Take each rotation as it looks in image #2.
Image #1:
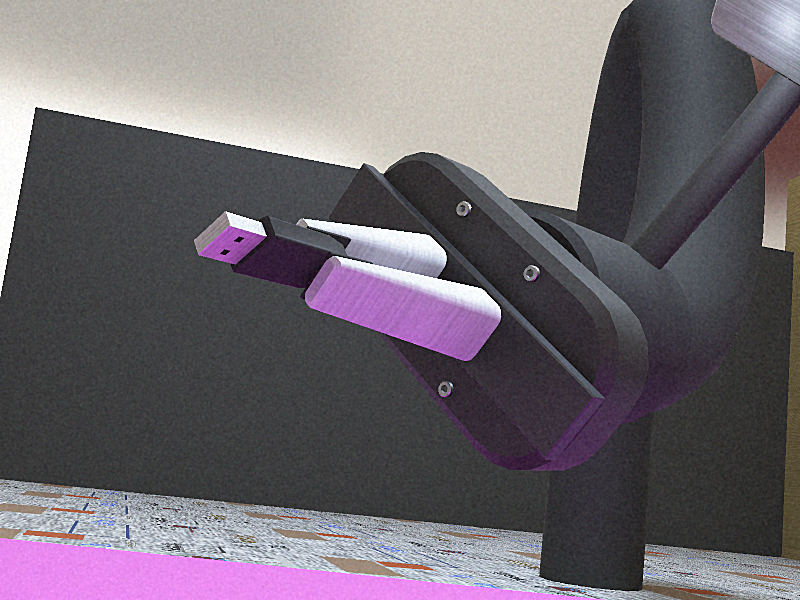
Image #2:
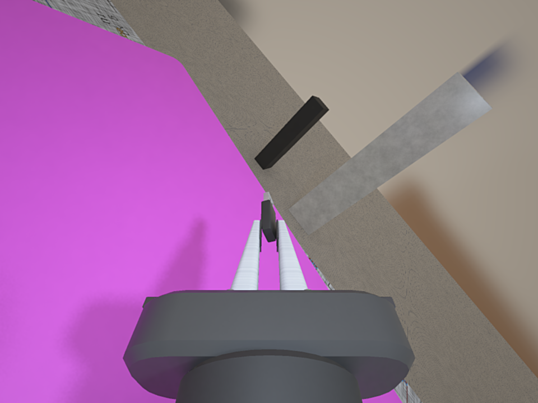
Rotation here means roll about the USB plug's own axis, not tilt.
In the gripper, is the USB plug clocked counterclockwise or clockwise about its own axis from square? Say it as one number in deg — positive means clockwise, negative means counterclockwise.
-18.0
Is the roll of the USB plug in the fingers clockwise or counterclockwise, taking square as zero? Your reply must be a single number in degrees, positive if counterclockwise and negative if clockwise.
18.0
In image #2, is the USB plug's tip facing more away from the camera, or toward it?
away
